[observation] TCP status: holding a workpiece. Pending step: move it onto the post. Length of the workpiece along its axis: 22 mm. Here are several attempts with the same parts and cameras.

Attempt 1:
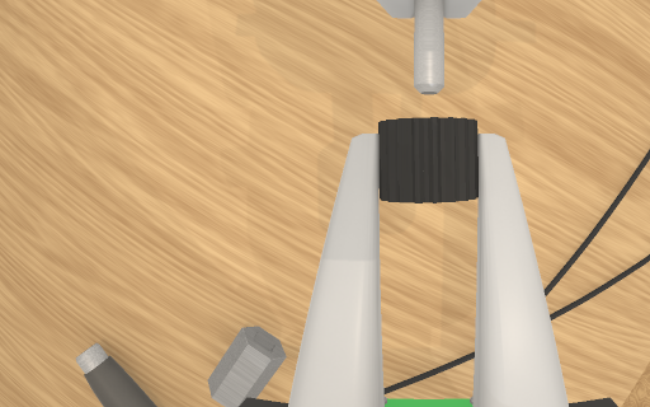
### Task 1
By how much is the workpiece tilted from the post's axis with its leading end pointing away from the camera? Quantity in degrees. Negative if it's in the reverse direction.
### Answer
-2.9

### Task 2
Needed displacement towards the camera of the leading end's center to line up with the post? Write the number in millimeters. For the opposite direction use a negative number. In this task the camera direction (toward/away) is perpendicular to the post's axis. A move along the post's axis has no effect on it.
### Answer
3.8
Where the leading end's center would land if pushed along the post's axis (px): [427, 95]
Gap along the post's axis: 7.5 mm

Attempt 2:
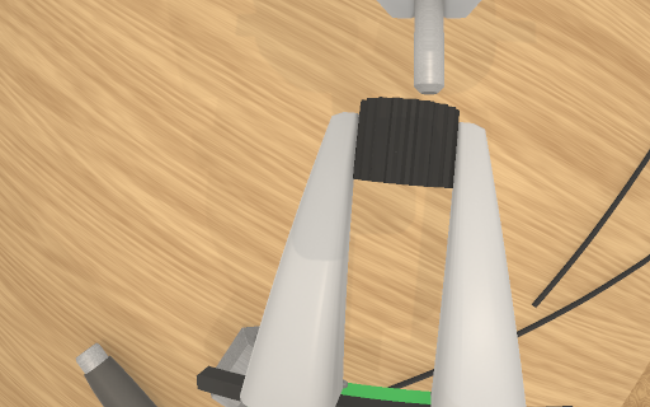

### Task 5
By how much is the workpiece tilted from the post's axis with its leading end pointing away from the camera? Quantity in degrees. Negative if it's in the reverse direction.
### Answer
-0.7

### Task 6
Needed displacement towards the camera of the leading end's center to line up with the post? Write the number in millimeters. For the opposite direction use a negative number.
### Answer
2.7
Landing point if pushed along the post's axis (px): [410, 94]
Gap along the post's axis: 3.4 mm

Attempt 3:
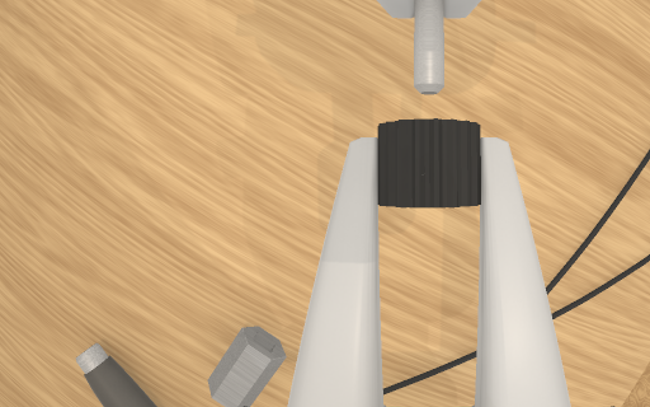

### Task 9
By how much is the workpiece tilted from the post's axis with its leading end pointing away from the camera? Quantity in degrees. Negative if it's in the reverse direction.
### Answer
-0.1

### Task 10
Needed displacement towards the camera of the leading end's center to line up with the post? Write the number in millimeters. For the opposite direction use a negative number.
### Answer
0.1
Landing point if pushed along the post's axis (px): [429, 93]
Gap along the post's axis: 9.1 mm

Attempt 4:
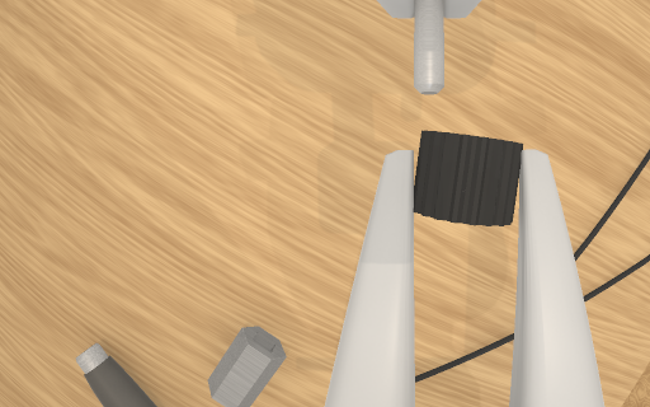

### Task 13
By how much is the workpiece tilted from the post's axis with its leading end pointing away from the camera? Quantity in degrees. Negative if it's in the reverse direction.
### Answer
-3.8

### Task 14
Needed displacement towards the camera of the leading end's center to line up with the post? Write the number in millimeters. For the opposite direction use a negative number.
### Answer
-0.1
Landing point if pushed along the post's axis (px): [471, 92]
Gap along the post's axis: 12.5 mm

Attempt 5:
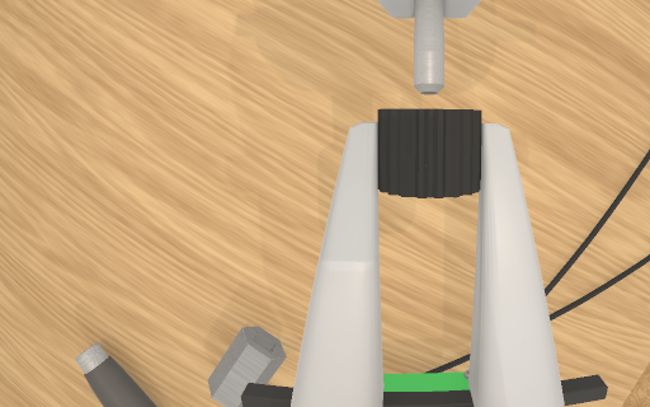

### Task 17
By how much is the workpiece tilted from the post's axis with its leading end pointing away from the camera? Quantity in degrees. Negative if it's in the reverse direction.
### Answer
-8.7

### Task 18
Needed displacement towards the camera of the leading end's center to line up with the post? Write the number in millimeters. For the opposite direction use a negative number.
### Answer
-2.3
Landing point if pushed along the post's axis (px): [429, 91]
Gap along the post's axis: 5.0 mm

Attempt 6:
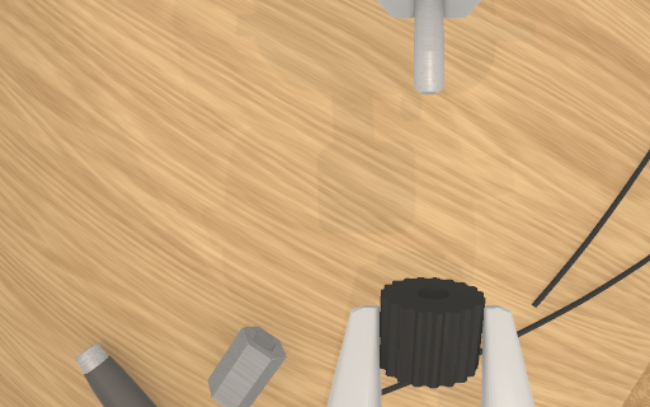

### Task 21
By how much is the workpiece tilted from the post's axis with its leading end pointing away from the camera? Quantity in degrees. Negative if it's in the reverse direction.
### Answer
-5.7

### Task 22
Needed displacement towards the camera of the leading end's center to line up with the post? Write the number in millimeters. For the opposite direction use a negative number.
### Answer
-3.6
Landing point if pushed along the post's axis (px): [433, 90]
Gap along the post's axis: 54.9 mm

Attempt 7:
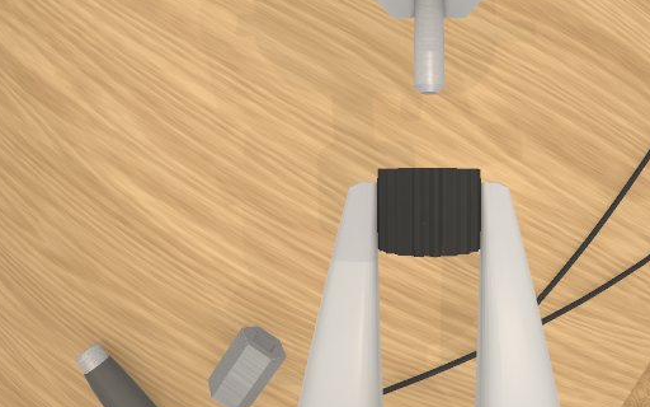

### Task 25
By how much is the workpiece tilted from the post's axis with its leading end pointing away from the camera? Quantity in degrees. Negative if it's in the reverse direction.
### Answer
0.0

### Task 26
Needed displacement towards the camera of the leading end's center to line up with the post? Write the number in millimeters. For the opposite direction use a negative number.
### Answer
0.0
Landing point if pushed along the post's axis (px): [429, 93]
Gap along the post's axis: 21.2 mm

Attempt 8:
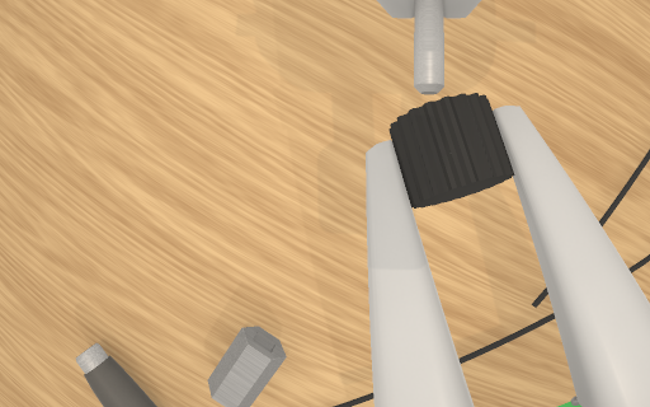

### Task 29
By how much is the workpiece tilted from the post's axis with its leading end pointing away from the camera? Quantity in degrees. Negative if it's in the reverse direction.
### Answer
8.9

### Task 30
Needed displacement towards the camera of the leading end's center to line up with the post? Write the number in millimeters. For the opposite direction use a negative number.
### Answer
-2.2
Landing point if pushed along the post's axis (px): [438, 91]
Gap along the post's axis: 6.7 mm
